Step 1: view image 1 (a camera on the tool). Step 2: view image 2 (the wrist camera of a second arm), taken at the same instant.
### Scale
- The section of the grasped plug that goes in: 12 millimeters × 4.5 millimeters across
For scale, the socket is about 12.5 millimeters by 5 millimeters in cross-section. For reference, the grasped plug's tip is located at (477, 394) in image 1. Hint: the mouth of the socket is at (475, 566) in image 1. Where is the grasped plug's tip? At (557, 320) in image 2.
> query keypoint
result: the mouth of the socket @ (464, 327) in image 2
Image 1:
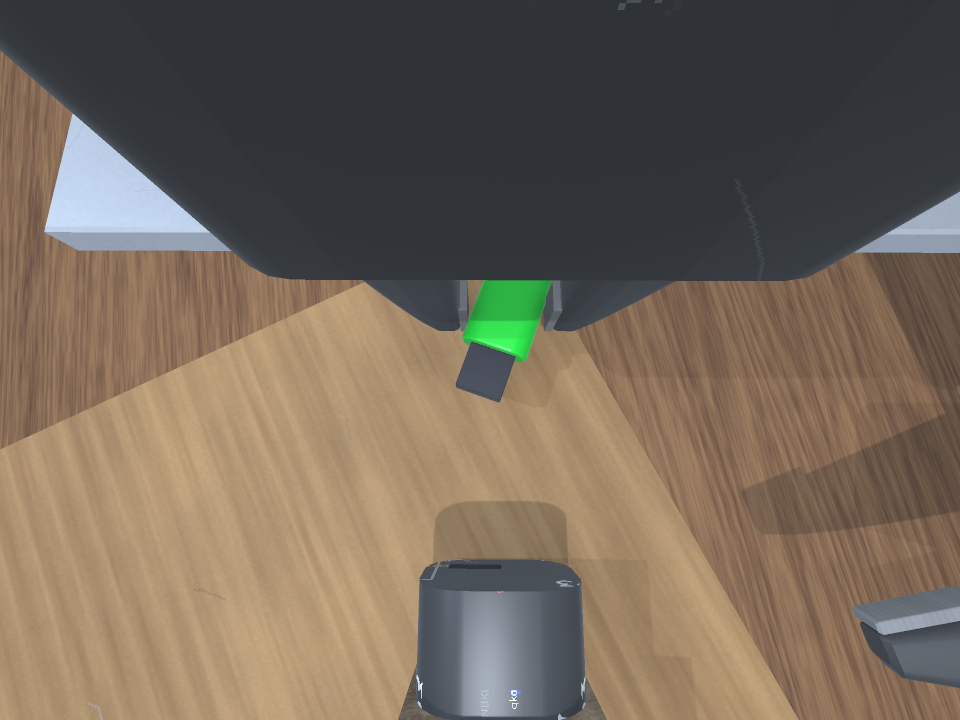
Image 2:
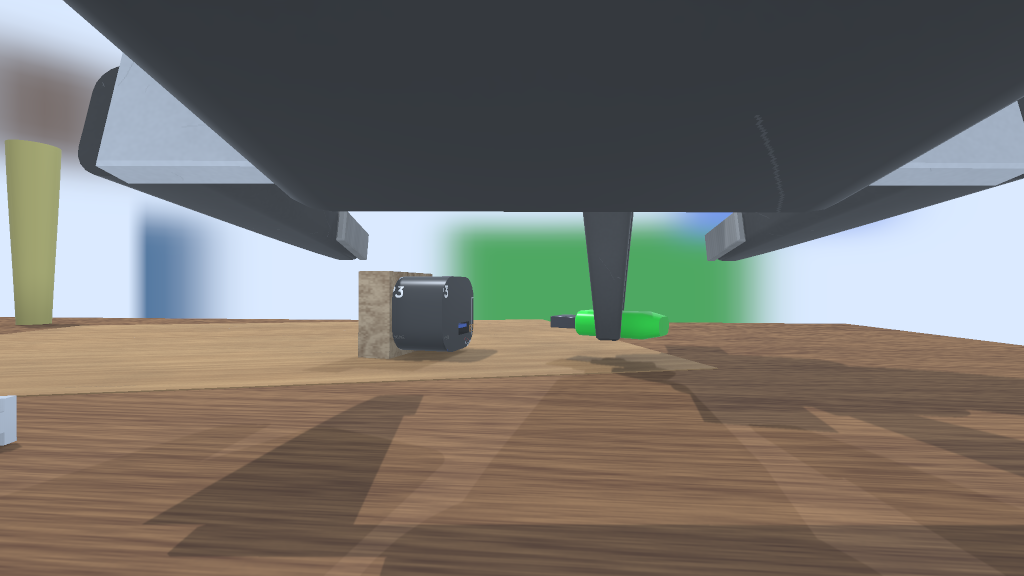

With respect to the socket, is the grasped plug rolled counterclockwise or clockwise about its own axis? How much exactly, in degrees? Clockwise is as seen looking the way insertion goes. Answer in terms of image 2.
counterclockwise, 0.4°
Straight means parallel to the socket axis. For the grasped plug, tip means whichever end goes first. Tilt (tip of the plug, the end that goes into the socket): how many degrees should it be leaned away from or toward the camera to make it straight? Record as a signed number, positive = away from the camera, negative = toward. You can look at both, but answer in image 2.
-19.3°
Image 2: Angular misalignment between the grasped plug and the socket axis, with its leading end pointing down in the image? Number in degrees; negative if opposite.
-1.7
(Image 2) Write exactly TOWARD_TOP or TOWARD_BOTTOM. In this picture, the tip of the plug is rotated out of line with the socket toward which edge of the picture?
TOWARD_TOP
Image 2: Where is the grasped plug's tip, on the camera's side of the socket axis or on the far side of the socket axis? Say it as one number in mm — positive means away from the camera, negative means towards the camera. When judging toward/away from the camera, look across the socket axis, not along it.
-0.8
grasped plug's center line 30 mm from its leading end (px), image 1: (515, 289)
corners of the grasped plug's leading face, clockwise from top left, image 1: (454, 384), (500, 400), (499, 403), (455, 387)
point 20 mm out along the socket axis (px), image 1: (475, 480)
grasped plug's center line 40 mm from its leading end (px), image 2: (655, 325)
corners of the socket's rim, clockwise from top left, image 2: (458, 323), (469, 321), (469, 332), (458, 335)
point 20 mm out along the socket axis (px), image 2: (507, 329)
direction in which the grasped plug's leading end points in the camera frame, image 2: [-0.82, 0.00, 0.57]
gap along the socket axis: 41.3 mm
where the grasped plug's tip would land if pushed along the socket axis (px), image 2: (463, 318)
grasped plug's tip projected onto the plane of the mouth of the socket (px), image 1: (476, 570)
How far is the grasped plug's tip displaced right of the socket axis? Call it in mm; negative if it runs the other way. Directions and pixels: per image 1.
0.4
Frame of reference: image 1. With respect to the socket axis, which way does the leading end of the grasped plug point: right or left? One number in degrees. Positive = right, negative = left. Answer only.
-19.4
